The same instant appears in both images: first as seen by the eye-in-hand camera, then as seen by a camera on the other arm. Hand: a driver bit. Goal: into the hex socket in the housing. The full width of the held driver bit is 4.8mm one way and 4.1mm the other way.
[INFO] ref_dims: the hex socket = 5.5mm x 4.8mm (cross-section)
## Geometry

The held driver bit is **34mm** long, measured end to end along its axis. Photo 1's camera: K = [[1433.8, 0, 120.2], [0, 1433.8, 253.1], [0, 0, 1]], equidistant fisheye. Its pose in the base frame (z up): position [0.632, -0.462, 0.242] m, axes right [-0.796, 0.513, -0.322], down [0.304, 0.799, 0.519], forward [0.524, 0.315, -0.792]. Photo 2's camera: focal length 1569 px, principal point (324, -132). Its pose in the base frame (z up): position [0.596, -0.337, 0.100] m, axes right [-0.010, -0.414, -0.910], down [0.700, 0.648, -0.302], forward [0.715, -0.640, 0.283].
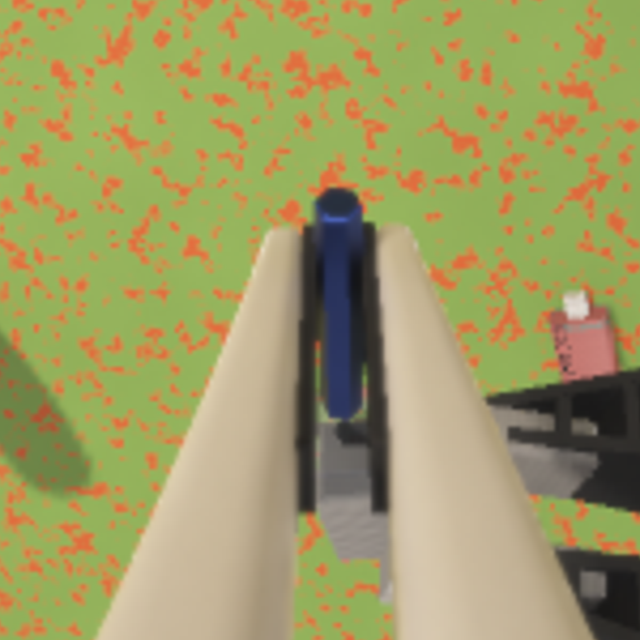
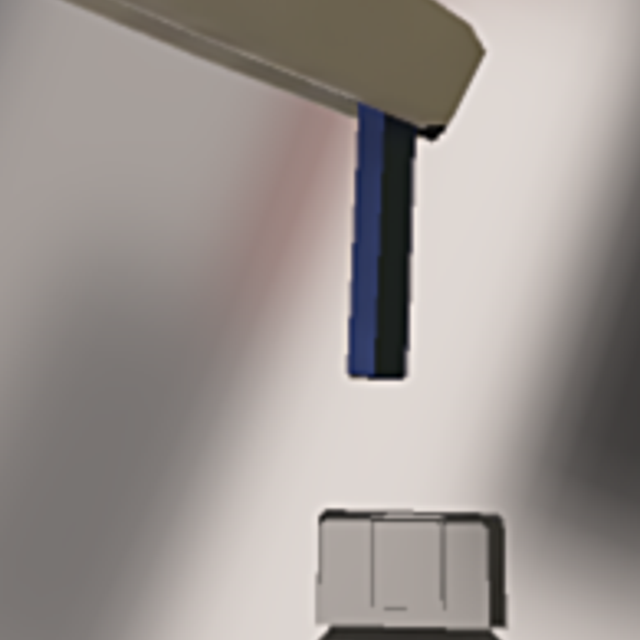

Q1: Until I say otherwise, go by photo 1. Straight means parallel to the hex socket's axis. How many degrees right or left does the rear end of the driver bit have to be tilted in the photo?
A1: 10° left.
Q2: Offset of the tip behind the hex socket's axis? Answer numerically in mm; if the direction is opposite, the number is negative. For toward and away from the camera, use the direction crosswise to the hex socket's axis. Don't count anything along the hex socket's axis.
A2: -2.0
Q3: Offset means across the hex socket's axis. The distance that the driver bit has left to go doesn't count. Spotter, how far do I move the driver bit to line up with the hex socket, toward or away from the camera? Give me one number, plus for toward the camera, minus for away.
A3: -2.0 mm
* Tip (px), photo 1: (342, 404)
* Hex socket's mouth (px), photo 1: (356, 428)
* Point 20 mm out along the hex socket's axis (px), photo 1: (322, 334)
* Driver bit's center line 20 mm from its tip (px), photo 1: (340, 295)
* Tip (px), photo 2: (377, 379)
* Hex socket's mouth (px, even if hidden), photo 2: (407, 516)
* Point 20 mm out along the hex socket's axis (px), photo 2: (407, 223)
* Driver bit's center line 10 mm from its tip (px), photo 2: (383, 233)
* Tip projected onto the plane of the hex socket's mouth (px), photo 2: (376, 515)
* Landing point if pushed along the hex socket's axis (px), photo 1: (356, 444)
